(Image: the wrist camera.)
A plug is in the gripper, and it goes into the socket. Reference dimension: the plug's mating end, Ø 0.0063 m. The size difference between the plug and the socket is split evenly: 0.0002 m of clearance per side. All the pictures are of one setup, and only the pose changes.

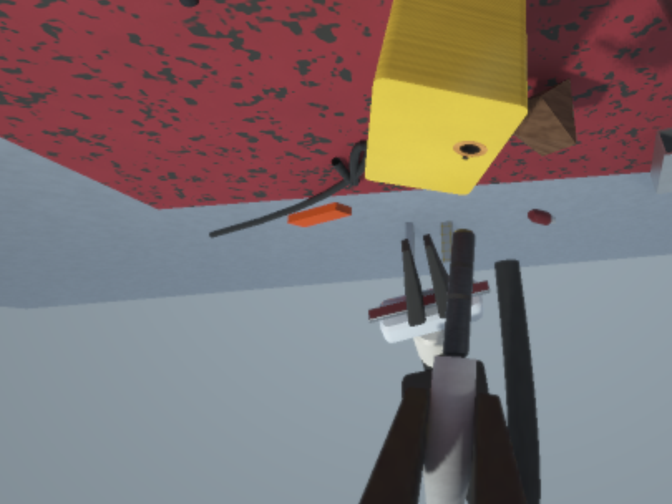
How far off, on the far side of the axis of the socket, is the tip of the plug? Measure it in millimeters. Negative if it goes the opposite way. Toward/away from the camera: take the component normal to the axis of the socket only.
0.0

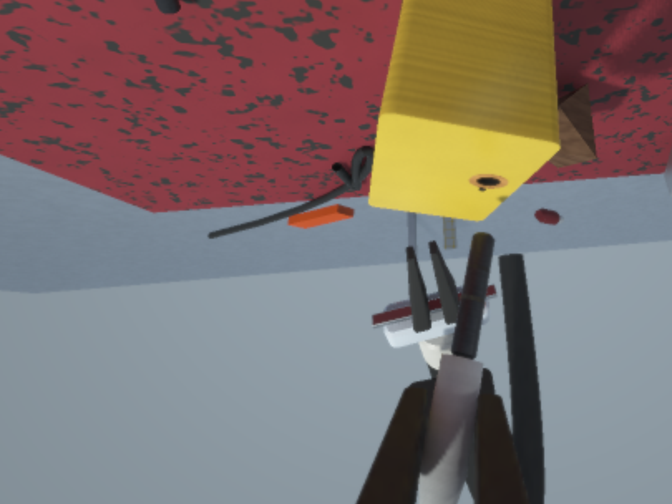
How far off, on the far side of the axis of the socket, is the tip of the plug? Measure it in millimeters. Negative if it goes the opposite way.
9.3

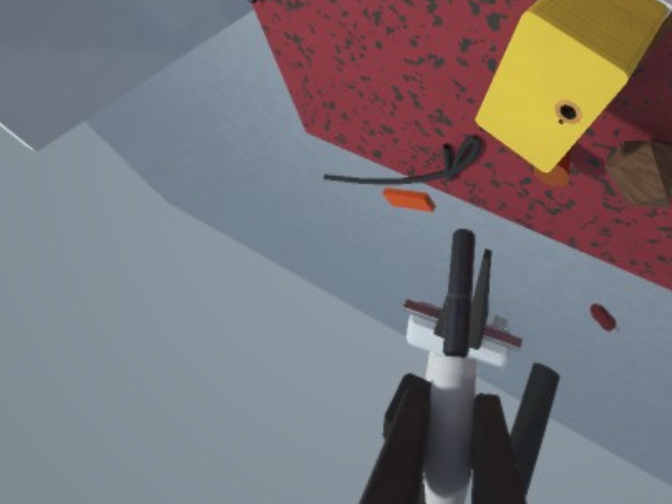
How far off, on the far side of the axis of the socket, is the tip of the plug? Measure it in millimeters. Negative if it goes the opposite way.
-0.9

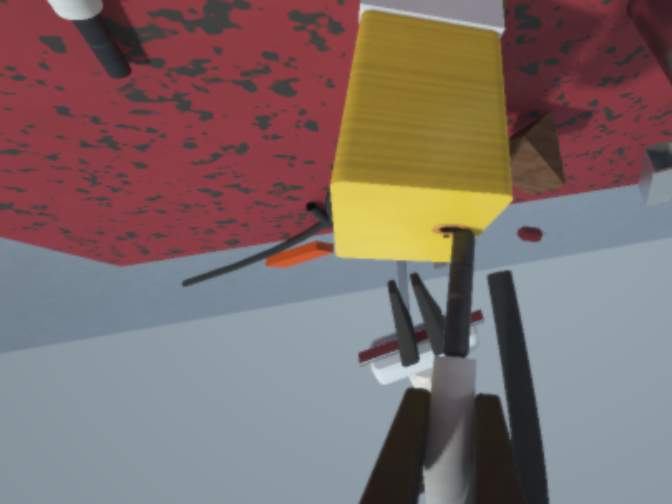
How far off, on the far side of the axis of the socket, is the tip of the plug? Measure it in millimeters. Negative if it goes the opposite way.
0.5

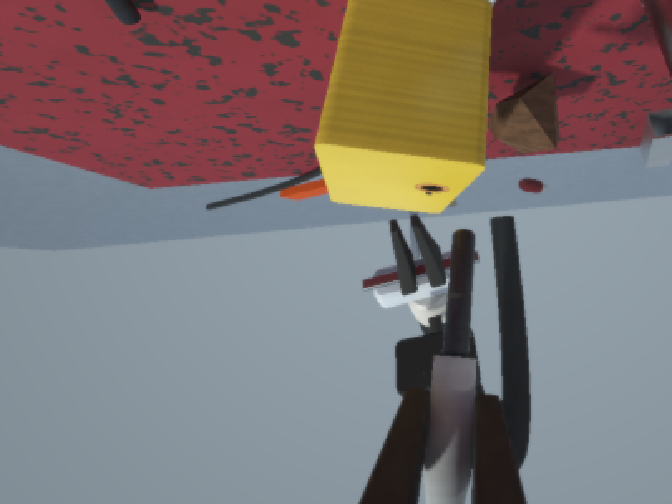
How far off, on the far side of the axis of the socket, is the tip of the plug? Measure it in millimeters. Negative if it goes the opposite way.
-3.5

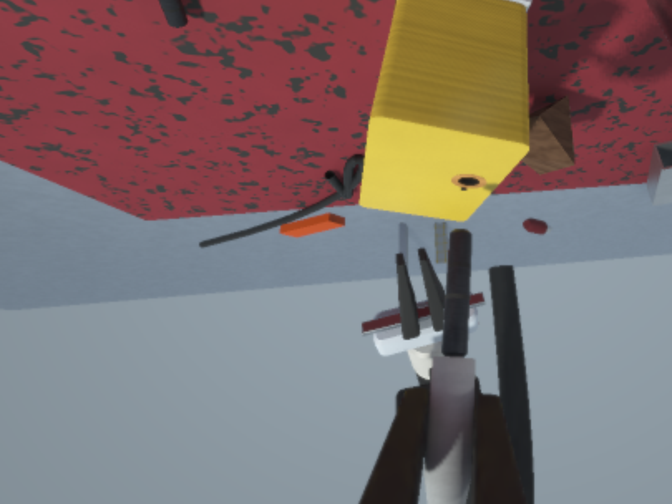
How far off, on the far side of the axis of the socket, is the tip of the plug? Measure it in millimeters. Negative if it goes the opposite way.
-1.9

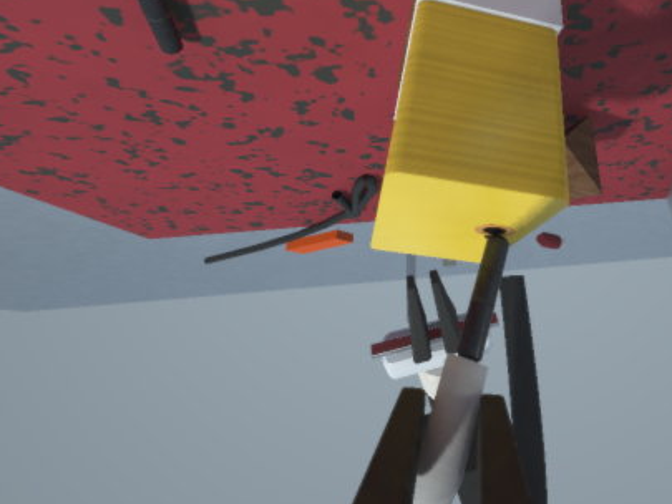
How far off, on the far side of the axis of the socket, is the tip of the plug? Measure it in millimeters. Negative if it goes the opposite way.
4.4

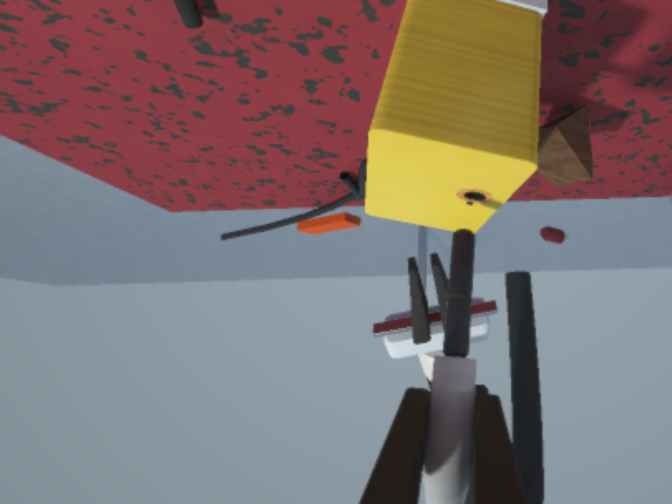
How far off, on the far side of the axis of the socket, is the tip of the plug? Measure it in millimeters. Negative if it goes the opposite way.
0.7
